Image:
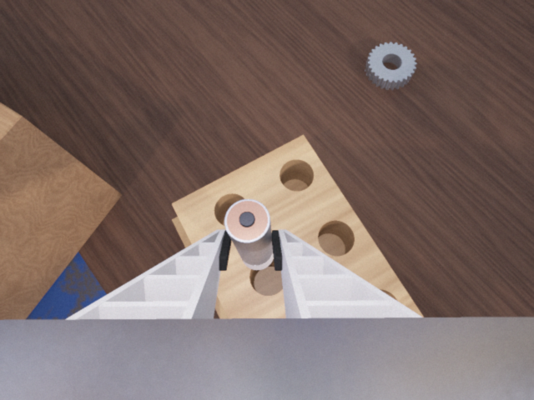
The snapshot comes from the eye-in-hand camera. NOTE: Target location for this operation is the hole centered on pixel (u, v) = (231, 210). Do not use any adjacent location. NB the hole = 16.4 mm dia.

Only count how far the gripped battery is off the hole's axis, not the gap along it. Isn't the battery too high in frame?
No
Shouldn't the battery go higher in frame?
Yes
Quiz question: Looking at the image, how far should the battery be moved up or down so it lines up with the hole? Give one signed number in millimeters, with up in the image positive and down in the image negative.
+21.4 mm
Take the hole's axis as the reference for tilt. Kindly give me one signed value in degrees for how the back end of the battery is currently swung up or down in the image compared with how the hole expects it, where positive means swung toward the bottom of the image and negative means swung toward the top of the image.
-2°
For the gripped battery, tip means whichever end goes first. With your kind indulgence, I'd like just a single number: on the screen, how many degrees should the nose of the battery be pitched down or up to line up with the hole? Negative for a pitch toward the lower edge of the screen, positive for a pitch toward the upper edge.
+2°
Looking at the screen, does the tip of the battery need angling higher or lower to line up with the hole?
Higher
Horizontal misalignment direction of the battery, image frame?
right
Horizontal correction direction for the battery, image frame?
left
